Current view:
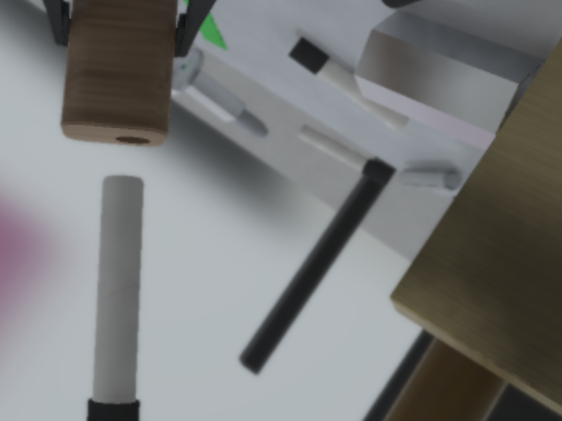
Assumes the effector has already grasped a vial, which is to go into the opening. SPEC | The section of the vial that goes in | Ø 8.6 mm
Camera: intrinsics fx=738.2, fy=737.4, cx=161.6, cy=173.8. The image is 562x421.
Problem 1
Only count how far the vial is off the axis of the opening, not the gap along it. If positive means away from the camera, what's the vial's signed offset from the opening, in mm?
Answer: -42.4 mm

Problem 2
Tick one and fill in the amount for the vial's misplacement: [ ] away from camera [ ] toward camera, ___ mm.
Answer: Toward camera, 42.4 mm

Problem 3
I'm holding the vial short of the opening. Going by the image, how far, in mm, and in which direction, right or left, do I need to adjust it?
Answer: 1.5 mm, right

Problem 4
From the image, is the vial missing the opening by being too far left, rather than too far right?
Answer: Yes

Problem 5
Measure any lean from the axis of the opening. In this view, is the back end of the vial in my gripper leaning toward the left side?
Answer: No

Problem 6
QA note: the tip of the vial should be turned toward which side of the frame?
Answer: Right

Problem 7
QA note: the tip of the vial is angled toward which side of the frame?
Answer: Left
